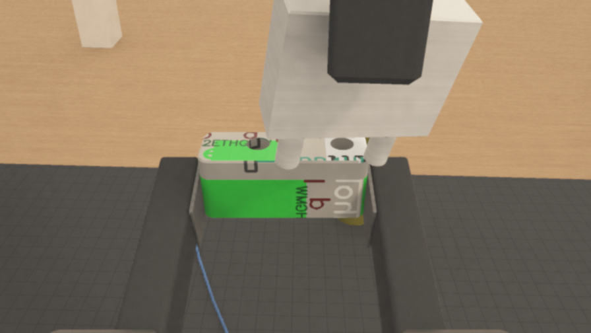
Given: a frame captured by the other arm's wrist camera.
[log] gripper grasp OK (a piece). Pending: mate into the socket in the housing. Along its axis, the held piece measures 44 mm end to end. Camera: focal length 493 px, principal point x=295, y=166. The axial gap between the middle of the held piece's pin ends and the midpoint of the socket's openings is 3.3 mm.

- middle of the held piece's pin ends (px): x=331, y=160
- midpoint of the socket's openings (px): x=300, y=143
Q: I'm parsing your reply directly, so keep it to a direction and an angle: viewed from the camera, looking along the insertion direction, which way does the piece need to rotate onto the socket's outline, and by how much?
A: clockwise 13°
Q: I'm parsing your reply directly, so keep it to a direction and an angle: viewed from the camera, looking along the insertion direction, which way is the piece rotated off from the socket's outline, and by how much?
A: counterclockwise 13°
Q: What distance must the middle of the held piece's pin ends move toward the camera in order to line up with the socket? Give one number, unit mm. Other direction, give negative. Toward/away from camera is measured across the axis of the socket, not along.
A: -13.2
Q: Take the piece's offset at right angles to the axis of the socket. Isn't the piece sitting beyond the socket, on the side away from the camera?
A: No
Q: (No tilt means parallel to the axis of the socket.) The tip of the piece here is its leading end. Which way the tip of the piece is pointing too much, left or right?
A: It points too much to the left.
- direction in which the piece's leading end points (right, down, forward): [-0.16, 0.69, 0.71]
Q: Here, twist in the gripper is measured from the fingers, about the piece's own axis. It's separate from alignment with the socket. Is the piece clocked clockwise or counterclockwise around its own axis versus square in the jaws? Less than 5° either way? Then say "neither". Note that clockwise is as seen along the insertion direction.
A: counterclockwise
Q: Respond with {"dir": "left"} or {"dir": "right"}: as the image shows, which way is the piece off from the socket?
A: {"dir": "right"}
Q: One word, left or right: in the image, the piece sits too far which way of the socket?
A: right
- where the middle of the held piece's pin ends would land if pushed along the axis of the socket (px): x=330, y=171
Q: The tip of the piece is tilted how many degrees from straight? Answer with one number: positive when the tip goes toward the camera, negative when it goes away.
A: -11°
